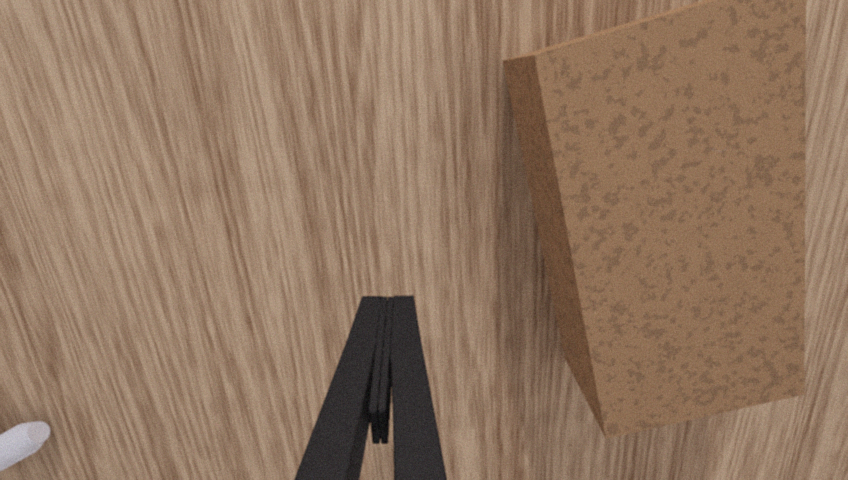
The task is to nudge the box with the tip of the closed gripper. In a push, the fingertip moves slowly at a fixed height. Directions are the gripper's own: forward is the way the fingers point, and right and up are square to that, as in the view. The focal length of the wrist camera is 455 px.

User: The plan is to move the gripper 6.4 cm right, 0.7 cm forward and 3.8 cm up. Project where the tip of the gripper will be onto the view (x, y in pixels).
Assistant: (631, 173)

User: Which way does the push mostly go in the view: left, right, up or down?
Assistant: right

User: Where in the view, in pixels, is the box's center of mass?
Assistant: (649, 223)

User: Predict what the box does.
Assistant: It slides, and turns clockwise by about 25° (seen from above).
